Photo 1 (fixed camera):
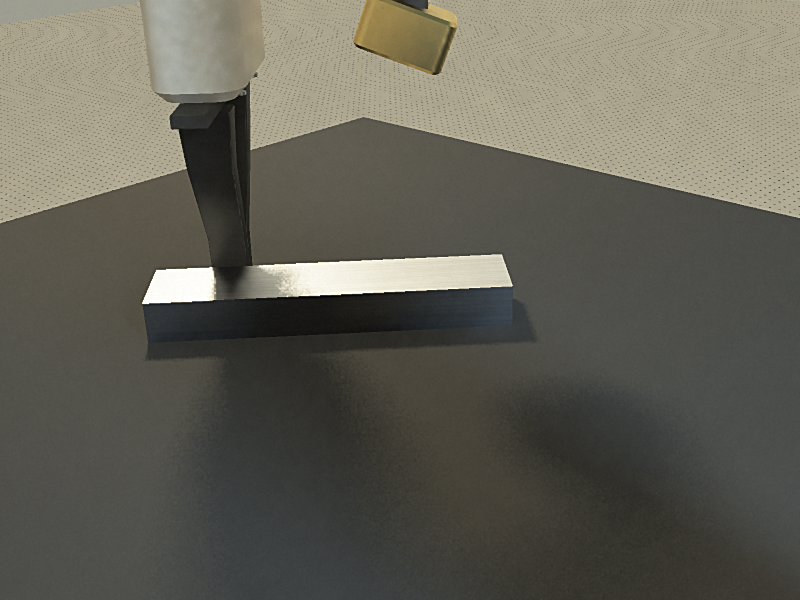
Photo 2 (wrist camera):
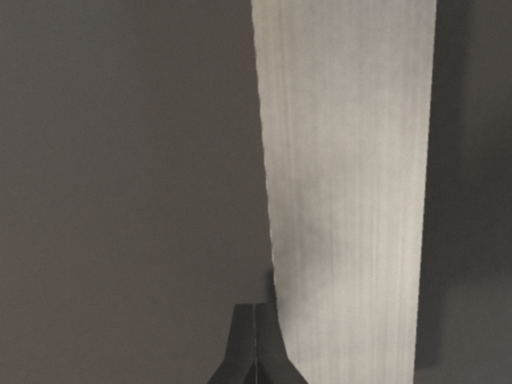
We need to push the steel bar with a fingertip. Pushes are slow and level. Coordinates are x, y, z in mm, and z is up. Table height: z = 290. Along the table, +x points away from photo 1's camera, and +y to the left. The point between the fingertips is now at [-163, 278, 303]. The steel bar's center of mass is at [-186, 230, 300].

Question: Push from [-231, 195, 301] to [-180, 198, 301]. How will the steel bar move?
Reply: It slides, and turns counterclockwise by about 20° (seen from above).
